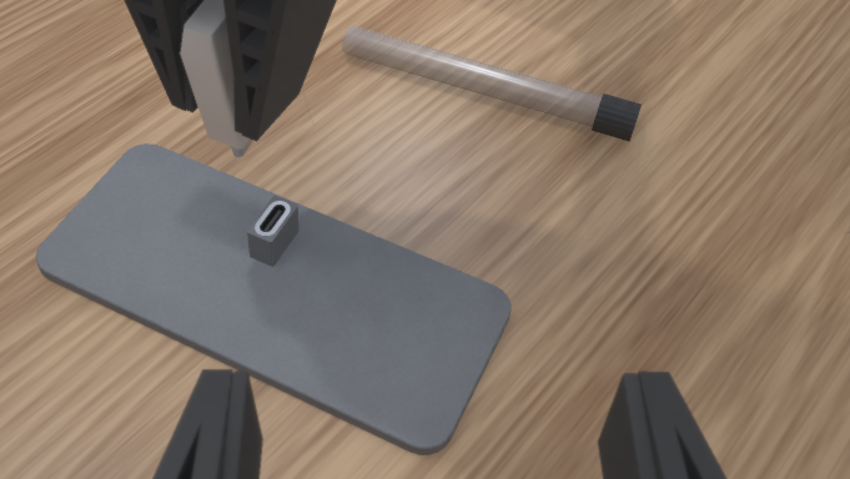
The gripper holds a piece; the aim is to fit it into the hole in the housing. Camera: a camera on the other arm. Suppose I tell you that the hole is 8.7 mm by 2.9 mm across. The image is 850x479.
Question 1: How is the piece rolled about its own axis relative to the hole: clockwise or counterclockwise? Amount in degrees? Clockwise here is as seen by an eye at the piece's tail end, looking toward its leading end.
clockwise, 0.4 deg
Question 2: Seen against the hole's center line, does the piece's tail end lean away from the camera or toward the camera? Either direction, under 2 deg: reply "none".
toward
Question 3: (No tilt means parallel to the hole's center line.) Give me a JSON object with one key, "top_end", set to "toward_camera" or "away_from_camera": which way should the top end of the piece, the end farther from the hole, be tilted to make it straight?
{"top_end": "away_from_camera"}
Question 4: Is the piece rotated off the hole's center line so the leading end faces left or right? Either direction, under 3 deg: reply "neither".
right
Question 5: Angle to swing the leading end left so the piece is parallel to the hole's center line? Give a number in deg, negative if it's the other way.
6.3
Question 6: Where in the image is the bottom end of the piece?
[246, 142]
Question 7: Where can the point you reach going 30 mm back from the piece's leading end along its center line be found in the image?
[218, 44]
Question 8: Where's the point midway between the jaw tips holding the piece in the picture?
[236, 99]
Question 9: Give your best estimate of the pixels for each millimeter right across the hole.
4.5
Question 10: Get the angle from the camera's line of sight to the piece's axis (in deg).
38.8 deg
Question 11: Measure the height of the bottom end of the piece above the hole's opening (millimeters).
22.4 mm
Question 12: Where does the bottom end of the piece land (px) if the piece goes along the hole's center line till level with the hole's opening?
[253, 210]
